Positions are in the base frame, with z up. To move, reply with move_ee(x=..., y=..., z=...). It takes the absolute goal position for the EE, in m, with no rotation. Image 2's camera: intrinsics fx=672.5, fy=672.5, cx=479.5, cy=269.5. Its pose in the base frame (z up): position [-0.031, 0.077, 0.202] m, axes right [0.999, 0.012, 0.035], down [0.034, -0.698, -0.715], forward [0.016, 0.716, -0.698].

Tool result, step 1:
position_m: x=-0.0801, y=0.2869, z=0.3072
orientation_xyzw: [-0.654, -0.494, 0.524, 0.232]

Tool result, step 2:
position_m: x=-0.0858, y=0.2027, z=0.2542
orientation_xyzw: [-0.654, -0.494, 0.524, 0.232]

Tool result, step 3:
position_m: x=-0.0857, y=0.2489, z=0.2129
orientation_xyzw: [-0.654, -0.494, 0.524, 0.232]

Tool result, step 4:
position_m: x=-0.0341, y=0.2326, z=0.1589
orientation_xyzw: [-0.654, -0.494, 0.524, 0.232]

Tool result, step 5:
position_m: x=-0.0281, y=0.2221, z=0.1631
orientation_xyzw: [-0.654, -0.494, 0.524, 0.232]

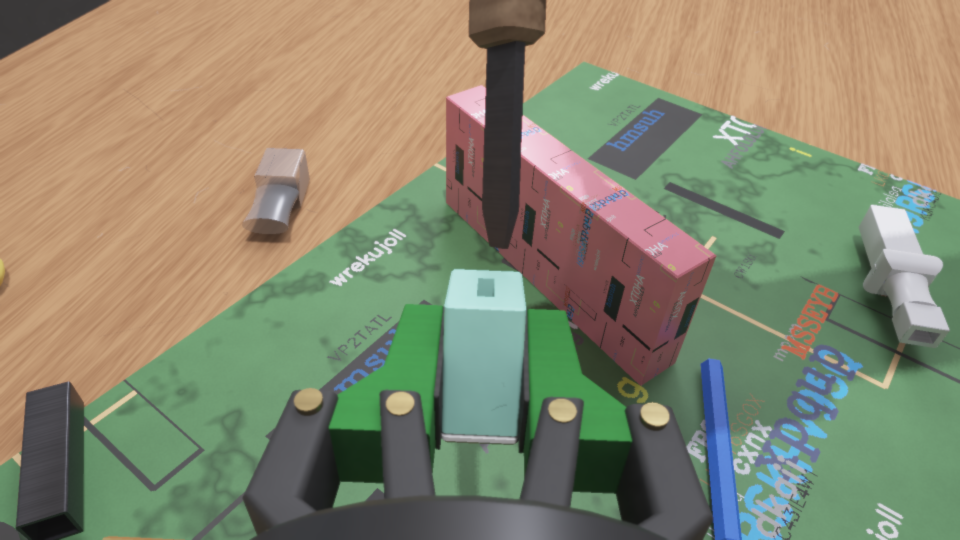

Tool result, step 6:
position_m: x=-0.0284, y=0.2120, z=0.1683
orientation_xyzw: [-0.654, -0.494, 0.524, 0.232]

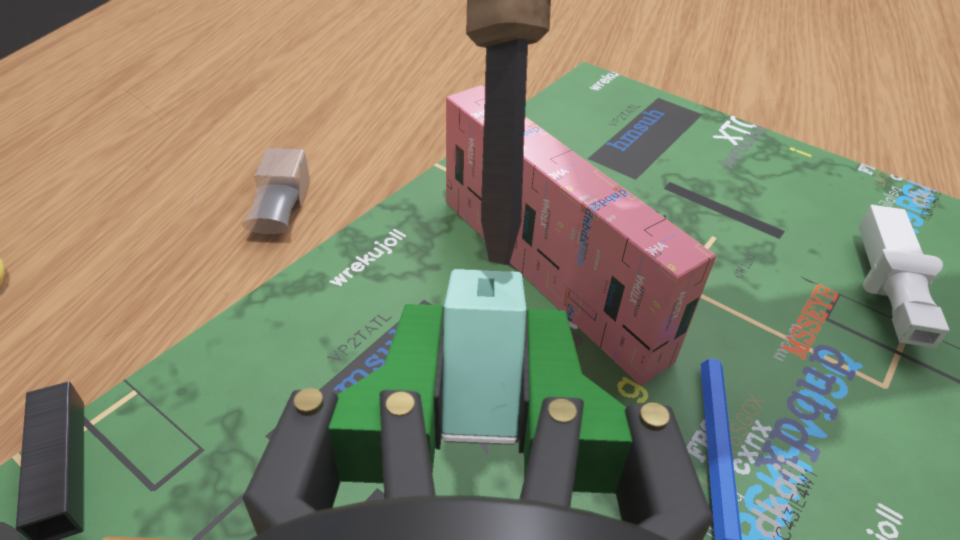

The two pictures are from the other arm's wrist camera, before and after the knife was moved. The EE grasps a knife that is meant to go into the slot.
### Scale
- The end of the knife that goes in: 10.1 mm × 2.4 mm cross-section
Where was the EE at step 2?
x=-0.0858, y=0.2027, z=0.2542
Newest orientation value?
[-0.654, -0.494, 0.524, 0.232]
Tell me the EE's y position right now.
0.2120 m
